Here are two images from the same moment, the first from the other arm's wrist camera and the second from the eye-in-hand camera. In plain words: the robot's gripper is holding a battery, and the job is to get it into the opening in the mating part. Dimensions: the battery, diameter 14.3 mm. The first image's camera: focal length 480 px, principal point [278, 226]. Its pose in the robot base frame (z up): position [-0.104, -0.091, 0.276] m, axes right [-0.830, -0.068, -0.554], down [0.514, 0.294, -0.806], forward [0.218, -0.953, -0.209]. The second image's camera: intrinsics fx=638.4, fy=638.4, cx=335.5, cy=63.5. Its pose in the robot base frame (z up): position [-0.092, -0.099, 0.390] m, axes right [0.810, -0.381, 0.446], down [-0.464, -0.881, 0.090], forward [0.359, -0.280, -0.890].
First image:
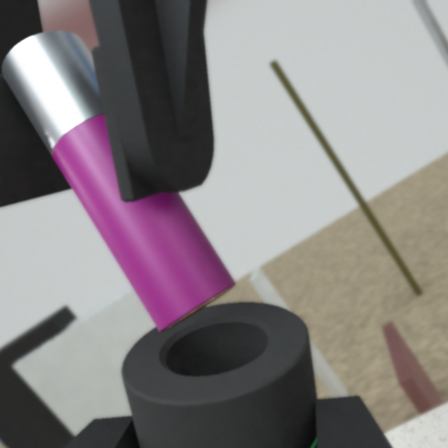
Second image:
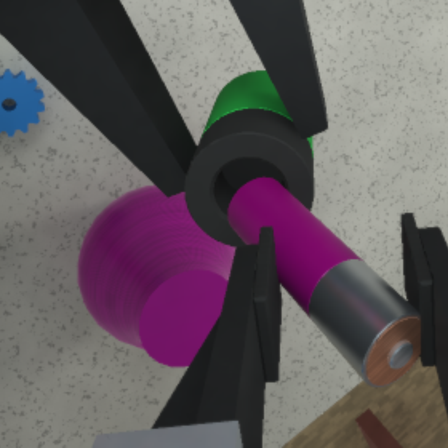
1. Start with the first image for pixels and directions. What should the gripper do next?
Tilt the battery's tail end 20.5° right and 25.8° closer to the camera, pivoting on its tip. Shift the battery 1.5 mm right and 1.1 mm closer to the camera. Then slide it straight in.
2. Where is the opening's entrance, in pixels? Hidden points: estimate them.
[216, 342]
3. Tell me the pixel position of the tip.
[199, 309]
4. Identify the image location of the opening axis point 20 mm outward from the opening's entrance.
[193, 226]
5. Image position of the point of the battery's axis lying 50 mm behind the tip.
[44, 59]
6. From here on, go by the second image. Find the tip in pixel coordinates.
[255, 205]
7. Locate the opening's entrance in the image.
[249, 193]
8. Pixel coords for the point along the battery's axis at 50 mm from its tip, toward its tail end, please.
[397, 351]
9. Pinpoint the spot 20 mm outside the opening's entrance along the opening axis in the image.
[241, 239]
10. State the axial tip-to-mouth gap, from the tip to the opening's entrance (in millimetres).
5.9 mm
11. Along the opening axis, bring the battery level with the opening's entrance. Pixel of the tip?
[257, 192]
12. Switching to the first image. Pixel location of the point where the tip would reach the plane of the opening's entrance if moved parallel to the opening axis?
[206, 341]
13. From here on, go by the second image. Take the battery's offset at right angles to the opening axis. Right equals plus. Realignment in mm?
-1.9 mm
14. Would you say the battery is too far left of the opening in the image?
No
